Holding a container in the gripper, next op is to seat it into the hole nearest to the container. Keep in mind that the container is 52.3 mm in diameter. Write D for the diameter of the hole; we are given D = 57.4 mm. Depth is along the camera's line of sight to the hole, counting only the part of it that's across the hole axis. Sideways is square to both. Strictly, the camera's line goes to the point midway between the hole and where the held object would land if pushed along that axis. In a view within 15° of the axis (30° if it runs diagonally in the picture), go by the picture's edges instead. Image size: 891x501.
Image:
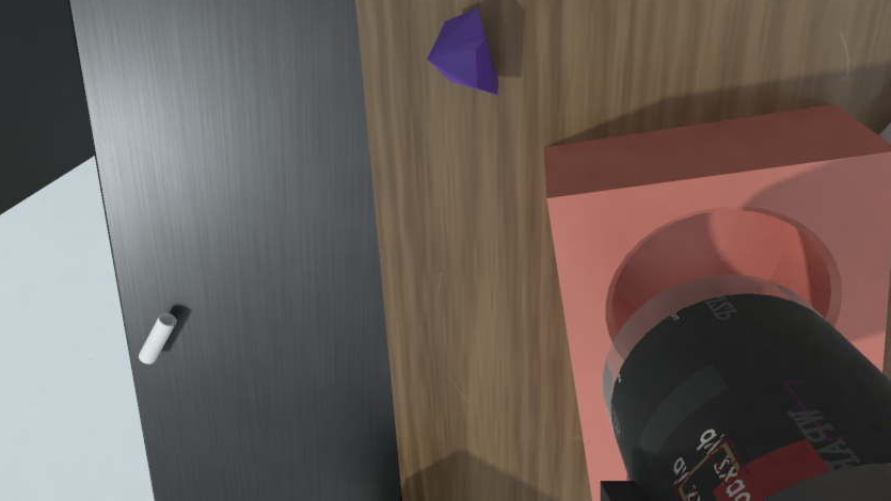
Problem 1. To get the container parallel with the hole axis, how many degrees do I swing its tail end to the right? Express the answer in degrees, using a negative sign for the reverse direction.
-7
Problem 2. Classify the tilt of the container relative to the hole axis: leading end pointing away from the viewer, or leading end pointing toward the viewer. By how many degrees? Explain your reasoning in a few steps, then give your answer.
Leading end at (713, 373)
30 mm back along its center line: (767, 458)
If it were straight, that would be at (751, 472)
The difference has a component of 8.7 px toward the viewer
At about 3.94 px/mm, that's 8.7 / 3.94 = 2.2 mm
Its tail end leans asin(2.2 / 30) = 4° that way, so its leading end points away from the viewer
Final answer: away, 4°
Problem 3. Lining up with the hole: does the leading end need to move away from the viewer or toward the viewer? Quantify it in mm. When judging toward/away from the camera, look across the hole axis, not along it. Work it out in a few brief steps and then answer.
Leading end at (713, 373), hole at (720, 308)
Gap along the axis ≈ 29.9 mm
Pushed straight in, it lands at (687, 303)
Its miss has a component of 15.6 px toward the viewer
Scale that way ≈ 3.1 px/mm
Offset = 15.6 / 3.1 = 5.0 mm
Final answer: away, 5.0 mm
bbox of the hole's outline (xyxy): [612, 213, 833, 392]
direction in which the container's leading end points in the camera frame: [0.03, -0.32, 0.95]
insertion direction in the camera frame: [0.10, -0.43, 0.90]
